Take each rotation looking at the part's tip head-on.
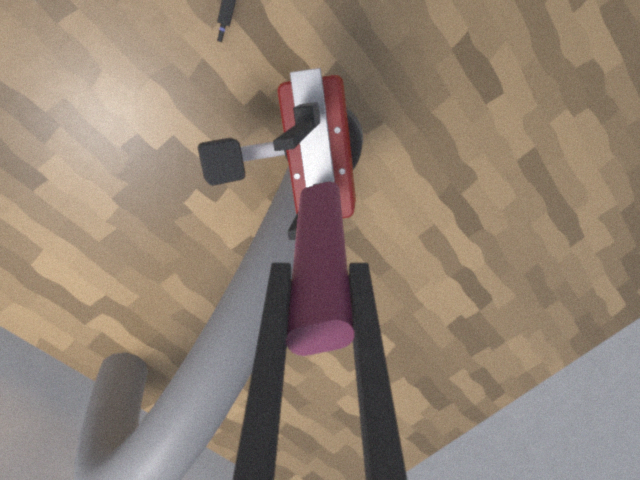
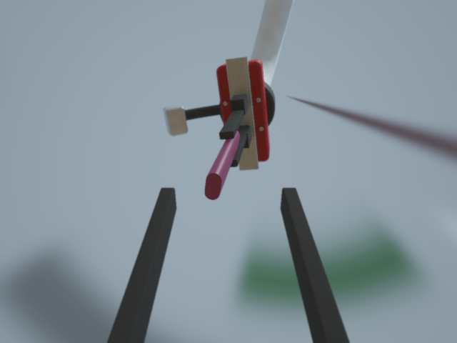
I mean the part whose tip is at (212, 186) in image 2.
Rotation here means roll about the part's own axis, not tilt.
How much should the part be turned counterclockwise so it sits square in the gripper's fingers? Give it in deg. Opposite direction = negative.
15.2

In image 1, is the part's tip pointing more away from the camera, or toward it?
away
